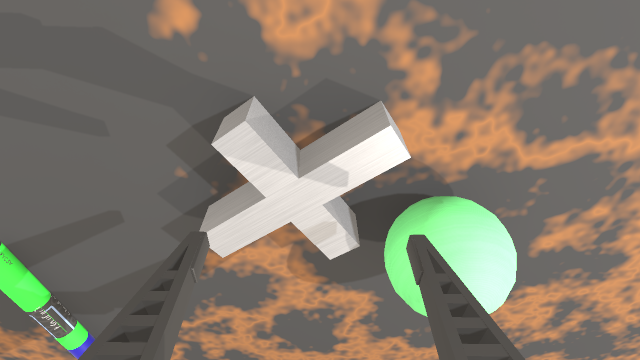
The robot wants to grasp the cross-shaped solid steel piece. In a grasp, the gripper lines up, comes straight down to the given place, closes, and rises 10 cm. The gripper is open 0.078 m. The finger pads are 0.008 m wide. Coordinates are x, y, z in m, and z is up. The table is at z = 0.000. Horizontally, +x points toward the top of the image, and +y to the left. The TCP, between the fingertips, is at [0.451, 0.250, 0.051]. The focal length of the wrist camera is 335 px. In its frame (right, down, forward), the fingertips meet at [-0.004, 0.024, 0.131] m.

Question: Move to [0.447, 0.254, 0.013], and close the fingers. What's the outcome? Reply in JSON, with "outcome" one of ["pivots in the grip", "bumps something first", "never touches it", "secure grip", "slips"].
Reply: {"outcome": "secure grip"}
